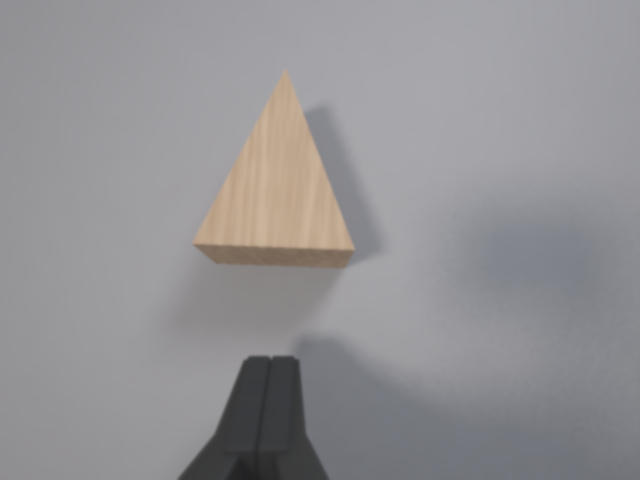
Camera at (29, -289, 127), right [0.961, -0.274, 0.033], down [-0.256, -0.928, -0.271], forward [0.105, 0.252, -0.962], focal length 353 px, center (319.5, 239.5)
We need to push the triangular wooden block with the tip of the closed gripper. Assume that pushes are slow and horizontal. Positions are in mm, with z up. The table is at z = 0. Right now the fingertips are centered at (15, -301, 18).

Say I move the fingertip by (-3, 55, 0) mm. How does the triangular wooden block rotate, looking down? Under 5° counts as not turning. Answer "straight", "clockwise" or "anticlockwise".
clockwise
